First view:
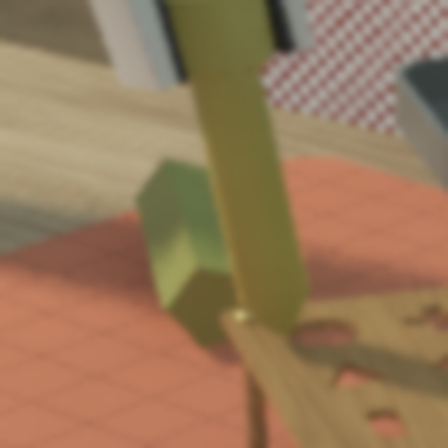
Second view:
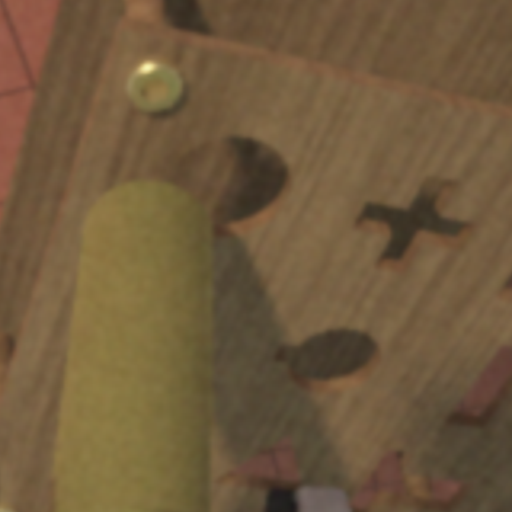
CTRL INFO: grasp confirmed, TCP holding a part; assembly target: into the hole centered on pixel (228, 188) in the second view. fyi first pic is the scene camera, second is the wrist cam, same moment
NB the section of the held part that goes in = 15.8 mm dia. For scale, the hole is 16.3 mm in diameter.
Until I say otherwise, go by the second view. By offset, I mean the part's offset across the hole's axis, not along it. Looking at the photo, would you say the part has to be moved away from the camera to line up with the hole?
Yes
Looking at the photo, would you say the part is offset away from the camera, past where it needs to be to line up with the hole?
No
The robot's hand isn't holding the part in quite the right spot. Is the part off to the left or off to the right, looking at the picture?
It's off to the left.
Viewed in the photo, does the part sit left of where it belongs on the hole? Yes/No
Yes
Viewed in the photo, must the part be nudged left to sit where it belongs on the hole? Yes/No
No
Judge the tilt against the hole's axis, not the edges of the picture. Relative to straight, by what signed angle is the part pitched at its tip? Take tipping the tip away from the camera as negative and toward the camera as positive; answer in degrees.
-8°
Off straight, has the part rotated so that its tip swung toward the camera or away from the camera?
Away from the camera
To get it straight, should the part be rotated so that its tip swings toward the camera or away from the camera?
Toward the camera
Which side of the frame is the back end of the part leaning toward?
Left
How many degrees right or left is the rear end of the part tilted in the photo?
5° left.
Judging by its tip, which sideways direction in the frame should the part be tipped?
Left
